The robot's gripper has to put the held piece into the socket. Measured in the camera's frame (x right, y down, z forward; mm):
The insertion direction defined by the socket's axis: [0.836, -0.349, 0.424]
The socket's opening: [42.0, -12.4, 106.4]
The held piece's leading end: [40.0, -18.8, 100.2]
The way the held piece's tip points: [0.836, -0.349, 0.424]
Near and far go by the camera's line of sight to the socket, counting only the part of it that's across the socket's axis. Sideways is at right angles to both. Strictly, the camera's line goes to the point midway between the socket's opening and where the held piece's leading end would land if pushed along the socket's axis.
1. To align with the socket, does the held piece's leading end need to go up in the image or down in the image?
down
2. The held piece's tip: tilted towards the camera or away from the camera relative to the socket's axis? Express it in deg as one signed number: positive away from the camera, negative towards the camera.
0
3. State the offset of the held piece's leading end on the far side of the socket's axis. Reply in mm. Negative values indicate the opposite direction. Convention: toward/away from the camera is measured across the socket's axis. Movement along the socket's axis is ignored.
-6.0
